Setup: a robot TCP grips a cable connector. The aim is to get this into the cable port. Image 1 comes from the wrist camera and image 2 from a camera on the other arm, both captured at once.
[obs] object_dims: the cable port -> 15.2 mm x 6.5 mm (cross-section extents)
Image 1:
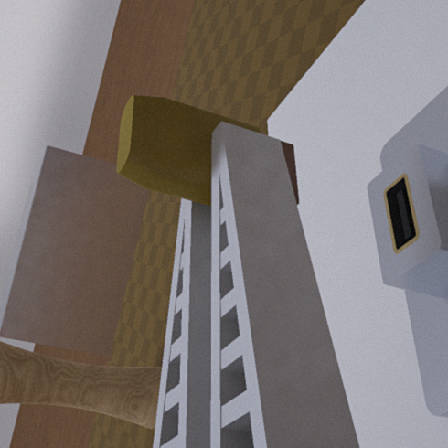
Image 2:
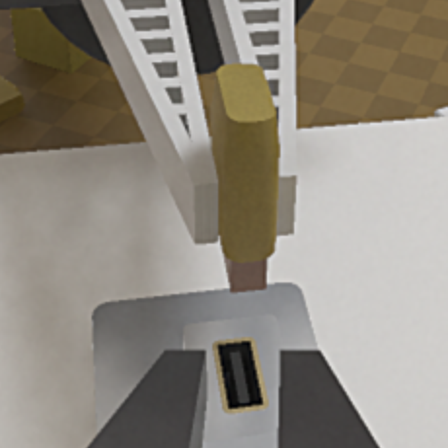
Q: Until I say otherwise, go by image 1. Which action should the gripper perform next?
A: It's lined up and straight, so slide it straight in.
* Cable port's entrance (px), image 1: (400,213)
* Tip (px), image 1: (289,181)
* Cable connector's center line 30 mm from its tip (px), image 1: (150,140)
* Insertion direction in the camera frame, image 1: [0.91, 0.24, 0.35]
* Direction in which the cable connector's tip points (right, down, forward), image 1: [0.91, 0.24, 0.35]
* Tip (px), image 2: (241,261)
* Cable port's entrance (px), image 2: (239,373)
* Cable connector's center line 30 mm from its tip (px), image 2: (245,117)
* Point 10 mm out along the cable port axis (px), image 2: (240,335)
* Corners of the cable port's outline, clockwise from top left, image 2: (216,344), (250,340), (264,405), (228,410)
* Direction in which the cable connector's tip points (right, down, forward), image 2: [-0.04, 0.85, 0.52]
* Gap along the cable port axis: 28 mm
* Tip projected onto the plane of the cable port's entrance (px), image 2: (239,373)
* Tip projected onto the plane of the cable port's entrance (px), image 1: (400,213)
